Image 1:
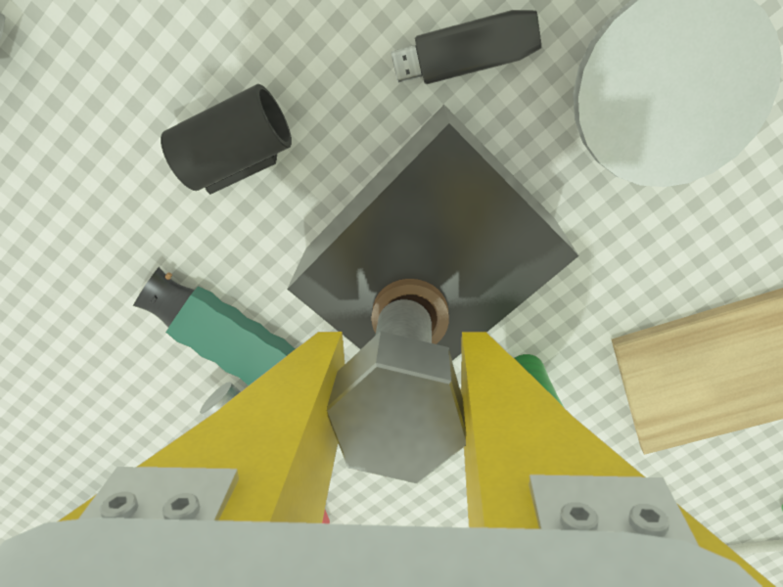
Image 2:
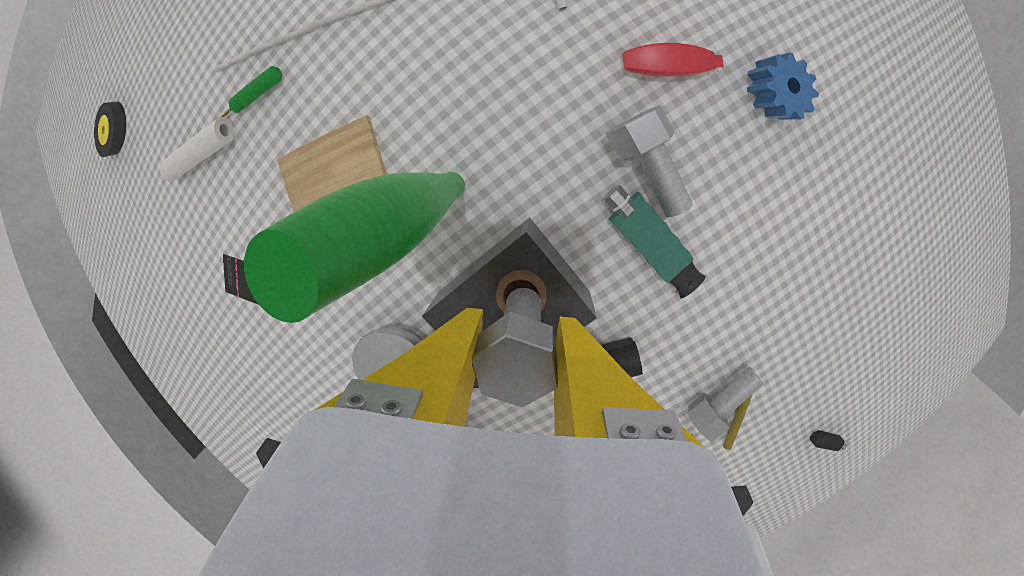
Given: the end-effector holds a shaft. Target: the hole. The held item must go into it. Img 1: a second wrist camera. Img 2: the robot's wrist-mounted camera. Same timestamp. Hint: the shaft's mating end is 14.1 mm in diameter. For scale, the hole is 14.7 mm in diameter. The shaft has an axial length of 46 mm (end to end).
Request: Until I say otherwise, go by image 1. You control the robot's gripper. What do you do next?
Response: Swing the shaft's rear end 4 degrees away from the camera, pivoting on its tip. Move the shaft 1 mm right and 1 mm away from the camera. Then guide it straight in.
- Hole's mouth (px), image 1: (410, 319)
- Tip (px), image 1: (404, 324)
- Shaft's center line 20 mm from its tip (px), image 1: (401, 361)
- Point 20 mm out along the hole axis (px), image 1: (409, 359)
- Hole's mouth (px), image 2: (521, 297)
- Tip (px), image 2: (523, 303)
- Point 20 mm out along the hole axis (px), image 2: (517, 318)
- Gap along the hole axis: 4 mm
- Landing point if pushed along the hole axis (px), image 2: (524, 299)
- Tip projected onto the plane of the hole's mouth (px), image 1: (404, 316)
